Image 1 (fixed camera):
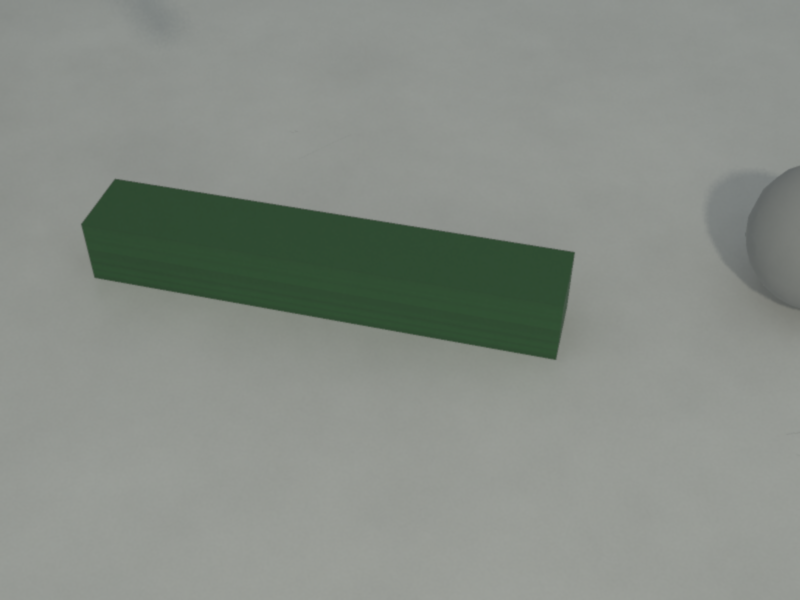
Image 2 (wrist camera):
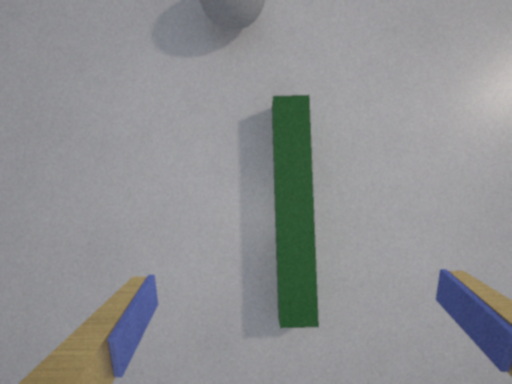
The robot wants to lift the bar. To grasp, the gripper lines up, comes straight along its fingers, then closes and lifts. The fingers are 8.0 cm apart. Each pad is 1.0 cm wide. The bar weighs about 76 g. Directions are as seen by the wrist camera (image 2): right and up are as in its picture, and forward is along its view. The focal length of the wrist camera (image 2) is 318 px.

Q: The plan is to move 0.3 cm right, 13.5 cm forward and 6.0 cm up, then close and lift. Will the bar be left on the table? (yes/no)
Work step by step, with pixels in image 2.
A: Open fingertips: [220, 147] and [333, 144]
Their height above the table: 0.8 cm
Way in: clear.
The fingers overlap it by 1.7 cm from their tips.
Width at the pads: 2.5 cm
Once gripped, the pads press on it head-on.
Weight: about 76 g
Center of mass: [293, 208]
The pads can hold that.
Answer: no

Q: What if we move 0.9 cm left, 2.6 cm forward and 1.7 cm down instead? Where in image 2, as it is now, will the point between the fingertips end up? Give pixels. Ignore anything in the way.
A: [262, 311]

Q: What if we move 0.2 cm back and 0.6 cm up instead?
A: [297, 269]

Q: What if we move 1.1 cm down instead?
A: [296, 324]

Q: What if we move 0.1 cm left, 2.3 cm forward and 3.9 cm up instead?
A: [286, 159]

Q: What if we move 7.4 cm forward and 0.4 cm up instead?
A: [278, 237]
